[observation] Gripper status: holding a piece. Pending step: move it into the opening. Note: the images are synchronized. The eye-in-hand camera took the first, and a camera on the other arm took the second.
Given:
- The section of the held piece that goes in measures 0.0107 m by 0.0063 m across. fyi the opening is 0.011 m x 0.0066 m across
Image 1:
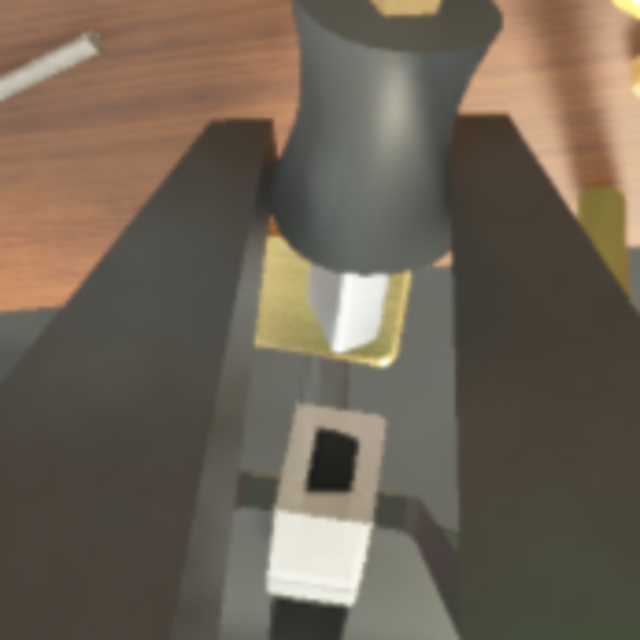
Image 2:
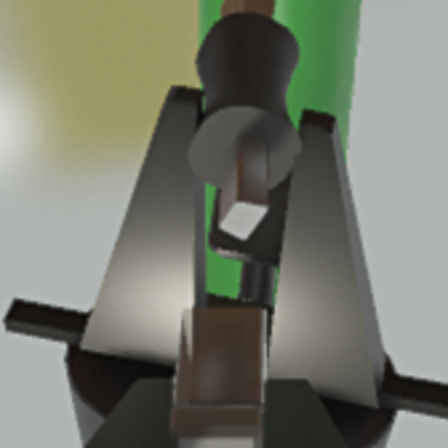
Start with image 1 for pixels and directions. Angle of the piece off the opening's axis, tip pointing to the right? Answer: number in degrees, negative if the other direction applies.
0
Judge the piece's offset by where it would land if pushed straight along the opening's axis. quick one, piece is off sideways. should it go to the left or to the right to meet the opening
to the right
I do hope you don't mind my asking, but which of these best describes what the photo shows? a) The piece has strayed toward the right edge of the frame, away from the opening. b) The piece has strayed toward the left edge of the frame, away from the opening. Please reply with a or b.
b
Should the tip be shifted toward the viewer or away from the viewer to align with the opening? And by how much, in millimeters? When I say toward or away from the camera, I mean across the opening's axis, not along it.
Toward, 0.4 mm
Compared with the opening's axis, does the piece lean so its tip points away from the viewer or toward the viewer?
Toward
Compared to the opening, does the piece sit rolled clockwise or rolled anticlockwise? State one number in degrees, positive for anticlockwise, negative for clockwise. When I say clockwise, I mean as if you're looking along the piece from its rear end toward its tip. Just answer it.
28
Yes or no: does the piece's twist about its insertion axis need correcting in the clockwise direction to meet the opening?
Yes
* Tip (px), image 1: (342, 320)
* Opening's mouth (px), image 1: (333, 462)
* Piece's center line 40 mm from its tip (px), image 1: (388, 32)
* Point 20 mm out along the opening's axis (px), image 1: (347, 375)
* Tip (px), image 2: (242, 219)
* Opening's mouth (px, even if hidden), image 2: (226, 343)
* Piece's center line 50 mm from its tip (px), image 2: (247, 42)
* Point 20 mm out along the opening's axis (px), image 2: (231, 259)
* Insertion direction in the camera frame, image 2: [0.00, 0.80, -0.61]
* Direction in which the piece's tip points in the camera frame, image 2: [0.00, 0.88, -0.48]
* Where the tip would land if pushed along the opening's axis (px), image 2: (236, 342)
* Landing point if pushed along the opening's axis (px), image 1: (322, 458)
